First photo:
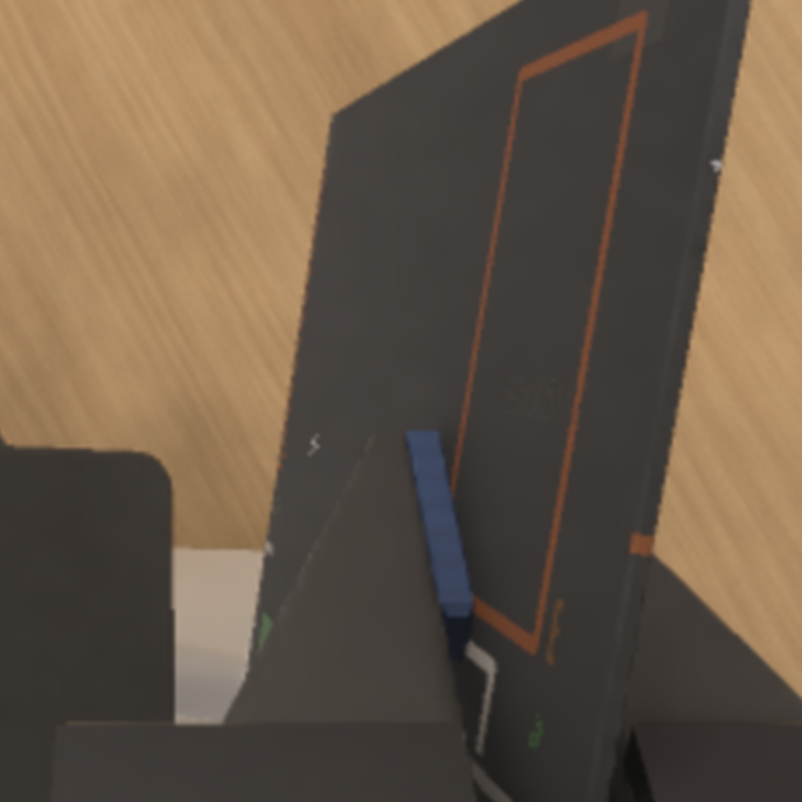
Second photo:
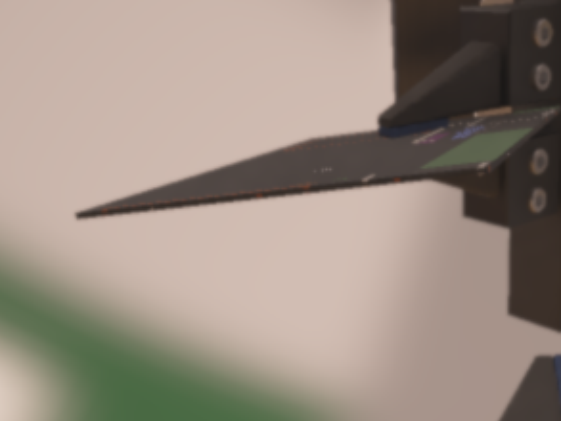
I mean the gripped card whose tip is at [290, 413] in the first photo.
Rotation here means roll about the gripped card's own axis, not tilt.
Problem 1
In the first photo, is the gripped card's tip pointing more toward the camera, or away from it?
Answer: Away
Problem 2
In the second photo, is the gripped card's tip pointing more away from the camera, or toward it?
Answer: Toward
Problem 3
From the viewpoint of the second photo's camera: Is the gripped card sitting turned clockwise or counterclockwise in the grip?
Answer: Counterclockwise
